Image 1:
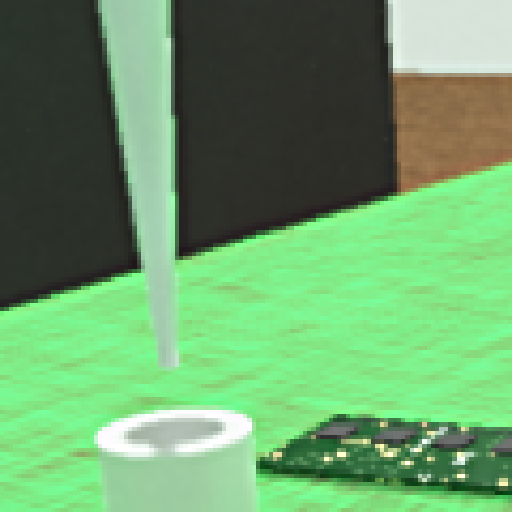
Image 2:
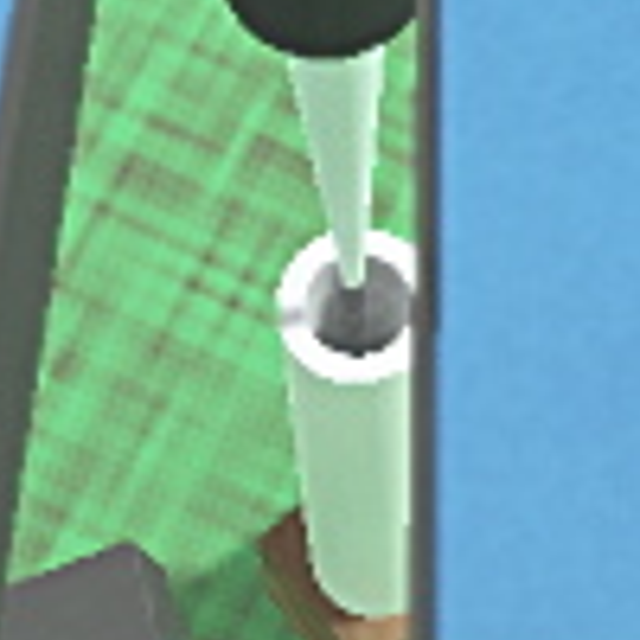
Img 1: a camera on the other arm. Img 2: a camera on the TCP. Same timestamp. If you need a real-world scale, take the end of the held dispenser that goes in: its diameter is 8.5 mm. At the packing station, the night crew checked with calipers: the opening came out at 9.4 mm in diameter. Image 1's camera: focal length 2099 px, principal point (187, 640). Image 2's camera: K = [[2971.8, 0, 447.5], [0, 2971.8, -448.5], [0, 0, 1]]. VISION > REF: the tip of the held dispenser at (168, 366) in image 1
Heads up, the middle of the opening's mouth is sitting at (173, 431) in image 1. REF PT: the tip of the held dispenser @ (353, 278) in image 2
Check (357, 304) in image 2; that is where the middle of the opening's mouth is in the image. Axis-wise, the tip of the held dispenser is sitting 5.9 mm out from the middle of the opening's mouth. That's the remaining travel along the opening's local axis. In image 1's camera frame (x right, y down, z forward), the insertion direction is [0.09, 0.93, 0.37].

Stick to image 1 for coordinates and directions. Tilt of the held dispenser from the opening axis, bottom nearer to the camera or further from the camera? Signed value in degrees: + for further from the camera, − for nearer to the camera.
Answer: 0

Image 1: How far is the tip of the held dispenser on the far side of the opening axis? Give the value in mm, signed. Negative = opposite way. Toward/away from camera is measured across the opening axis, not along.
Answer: -0.3

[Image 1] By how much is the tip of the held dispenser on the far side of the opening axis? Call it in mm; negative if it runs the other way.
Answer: -0.3
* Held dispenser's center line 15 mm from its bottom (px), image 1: (152, 192)
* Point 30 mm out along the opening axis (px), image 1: (140, 81)
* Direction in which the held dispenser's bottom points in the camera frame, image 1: [0.09, 0.93, 0.37]
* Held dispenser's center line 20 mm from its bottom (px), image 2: (344, 176)
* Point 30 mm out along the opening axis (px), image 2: (345, 151)
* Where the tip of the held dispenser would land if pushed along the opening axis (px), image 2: (355, 306)
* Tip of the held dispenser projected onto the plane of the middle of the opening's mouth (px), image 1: (174, 432)
